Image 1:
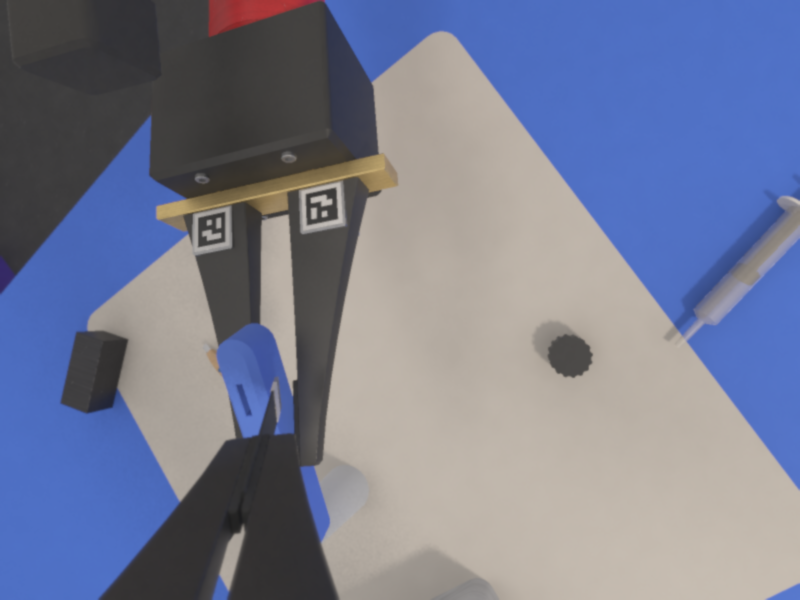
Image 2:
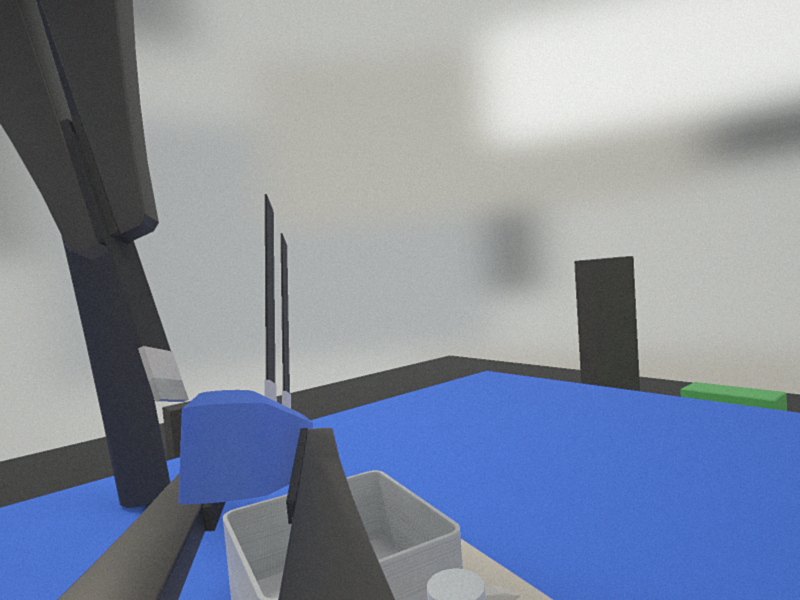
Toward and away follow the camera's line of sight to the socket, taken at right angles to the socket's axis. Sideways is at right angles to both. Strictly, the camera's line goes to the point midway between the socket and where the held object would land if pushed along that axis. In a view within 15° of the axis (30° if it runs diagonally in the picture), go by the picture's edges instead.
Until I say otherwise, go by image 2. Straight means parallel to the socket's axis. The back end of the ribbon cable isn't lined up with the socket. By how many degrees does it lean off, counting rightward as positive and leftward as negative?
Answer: -18.9°
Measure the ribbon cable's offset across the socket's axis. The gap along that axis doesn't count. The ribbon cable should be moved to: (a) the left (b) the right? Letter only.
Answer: b
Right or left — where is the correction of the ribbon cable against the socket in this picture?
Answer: Right
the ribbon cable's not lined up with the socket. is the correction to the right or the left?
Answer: to the right
